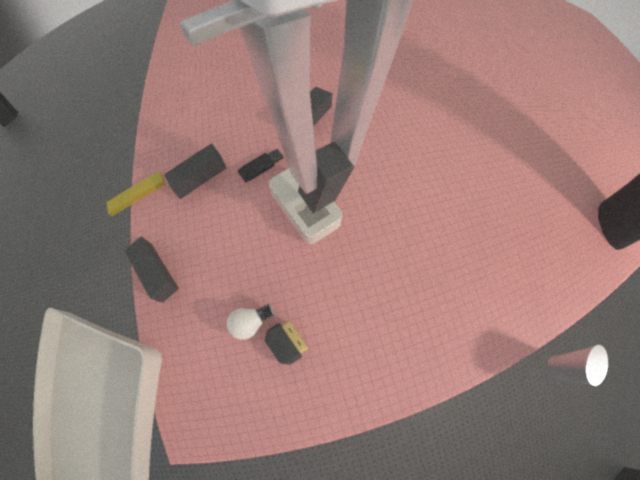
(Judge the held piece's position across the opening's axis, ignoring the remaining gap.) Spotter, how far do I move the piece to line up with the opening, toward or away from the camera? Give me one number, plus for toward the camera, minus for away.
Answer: +4.1 mm
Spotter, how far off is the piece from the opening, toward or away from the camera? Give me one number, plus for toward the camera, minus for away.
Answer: -4.1 mm
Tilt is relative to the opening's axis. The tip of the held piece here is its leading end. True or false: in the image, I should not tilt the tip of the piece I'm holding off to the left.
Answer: True
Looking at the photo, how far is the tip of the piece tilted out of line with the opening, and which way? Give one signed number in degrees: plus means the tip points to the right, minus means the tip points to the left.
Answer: -9°
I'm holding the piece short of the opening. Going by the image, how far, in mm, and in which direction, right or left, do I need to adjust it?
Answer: 3.8 mm, left
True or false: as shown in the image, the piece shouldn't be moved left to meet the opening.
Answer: False
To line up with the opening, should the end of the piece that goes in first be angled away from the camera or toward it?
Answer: toward
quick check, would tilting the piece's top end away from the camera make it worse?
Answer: no
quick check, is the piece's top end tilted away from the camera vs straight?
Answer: no
